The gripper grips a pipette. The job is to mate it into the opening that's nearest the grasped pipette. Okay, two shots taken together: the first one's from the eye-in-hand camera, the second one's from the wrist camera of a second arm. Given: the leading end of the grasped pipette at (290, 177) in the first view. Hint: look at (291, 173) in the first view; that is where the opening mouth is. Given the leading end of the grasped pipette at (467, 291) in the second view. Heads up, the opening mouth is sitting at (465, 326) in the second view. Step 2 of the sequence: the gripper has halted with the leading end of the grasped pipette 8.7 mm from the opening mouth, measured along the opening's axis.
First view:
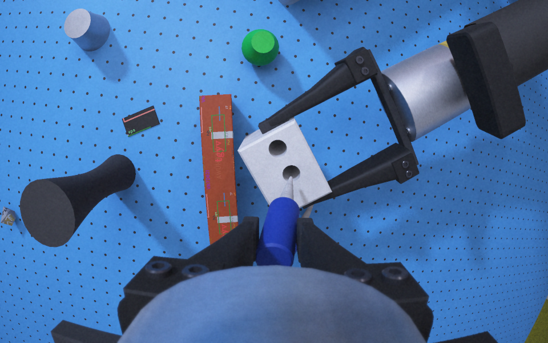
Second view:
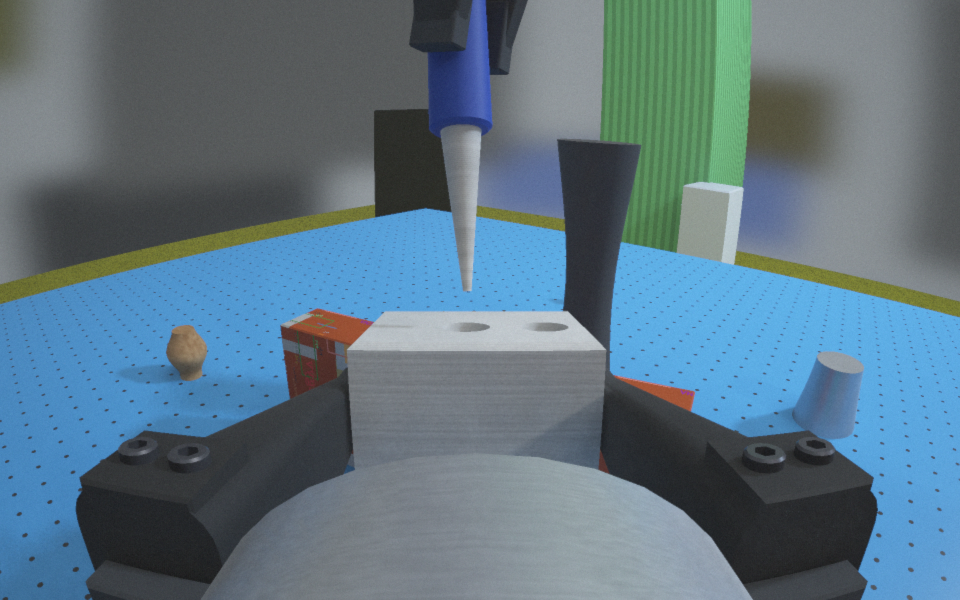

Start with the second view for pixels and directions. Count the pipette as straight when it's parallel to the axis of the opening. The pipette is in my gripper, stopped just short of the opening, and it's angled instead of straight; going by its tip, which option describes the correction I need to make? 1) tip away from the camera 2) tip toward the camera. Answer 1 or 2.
1
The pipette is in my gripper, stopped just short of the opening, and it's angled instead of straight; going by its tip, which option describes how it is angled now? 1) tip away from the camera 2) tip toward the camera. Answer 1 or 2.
2
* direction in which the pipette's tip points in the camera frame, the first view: [0.14, -0.37, 0.92]
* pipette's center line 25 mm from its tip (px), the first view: (287, 196)
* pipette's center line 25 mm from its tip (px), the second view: (463, 189)
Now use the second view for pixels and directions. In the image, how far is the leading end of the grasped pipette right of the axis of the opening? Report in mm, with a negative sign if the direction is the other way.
0.3
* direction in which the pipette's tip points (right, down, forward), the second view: [0.04, 1.00, -0.04]
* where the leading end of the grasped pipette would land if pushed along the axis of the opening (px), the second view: (467, 326)
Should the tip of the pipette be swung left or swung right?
It should be swung left.
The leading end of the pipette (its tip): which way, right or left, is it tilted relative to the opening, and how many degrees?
Right, 2°
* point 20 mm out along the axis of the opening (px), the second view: (465, 244)
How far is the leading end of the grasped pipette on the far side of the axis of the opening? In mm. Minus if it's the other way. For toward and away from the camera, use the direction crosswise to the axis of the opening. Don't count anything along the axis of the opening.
0.6
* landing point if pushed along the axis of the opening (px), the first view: (290, 173)
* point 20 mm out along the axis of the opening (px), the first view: (292, 183)
